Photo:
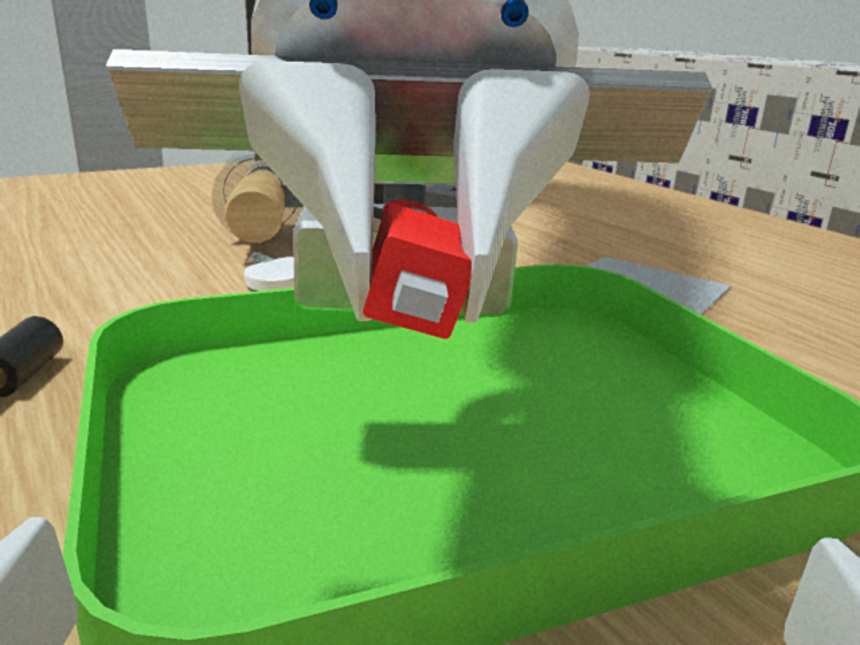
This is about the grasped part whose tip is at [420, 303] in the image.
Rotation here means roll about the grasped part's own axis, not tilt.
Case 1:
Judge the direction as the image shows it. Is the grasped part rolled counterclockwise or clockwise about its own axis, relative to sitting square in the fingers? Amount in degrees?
clockwise, 16°

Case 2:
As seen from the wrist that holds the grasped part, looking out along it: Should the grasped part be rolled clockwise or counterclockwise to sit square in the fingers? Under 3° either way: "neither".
clockwise

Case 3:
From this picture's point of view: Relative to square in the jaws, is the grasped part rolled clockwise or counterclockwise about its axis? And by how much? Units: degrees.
clockwise, 16°

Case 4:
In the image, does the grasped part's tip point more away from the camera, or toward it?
toward
